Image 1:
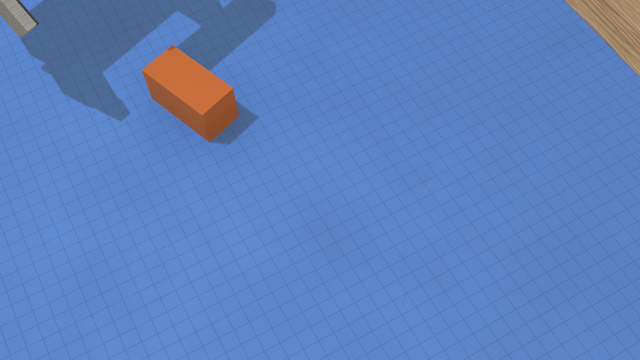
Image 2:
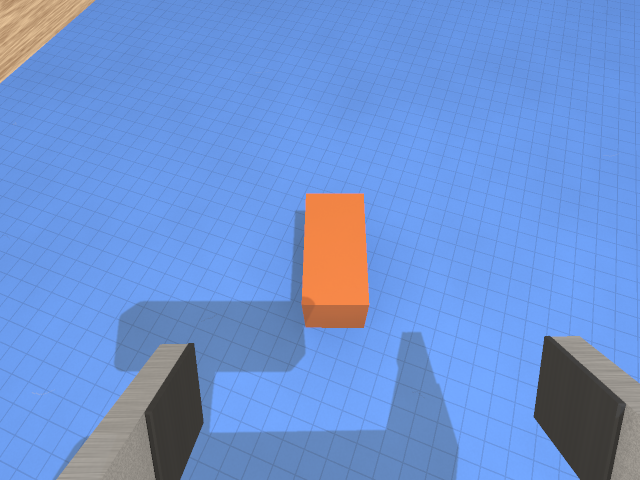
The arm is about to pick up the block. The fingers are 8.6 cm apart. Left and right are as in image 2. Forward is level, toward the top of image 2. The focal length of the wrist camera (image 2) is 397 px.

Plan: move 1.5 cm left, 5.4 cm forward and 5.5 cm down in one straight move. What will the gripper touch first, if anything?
Nothing

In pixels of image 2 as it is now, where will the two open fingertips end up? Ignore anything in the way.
(219, 278) and (414, 274)

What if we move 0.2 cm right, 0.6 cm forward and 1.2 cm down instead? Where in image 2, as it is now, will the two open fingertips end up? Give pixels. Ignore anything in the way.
(220, 369) and (518, 363)

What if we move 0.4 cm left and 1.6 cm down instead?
(199, 393) and (497, 387)

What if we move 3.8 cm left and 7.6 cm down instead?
(160, 416) and (364, 413)

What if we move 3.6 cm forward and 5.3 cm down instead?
(248, 315) and (456, 311)

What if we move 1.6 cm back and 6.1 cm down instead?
(240, 458) and (474, 454)
